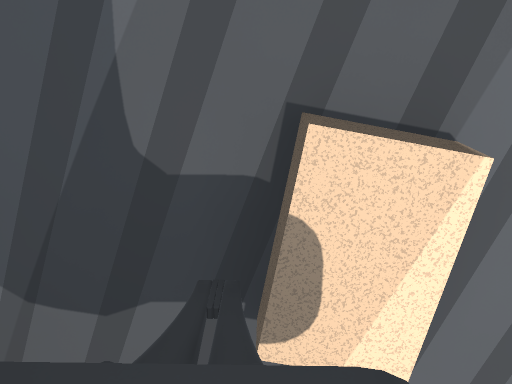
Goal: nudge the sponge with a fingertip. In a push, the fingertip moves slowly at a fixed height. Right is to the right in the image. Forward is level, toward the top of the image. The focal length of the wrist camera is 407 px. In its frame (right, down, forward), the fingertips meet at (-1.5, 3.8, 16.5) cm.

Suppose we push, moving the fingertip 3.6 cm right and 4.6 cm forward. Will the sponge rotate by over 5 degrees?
Yes.

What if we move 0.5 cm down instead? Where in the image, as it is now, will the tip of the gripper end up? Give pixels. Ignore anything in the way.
(220, 277)

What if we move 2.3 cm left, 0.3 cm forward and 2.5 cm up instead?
(145, 315)
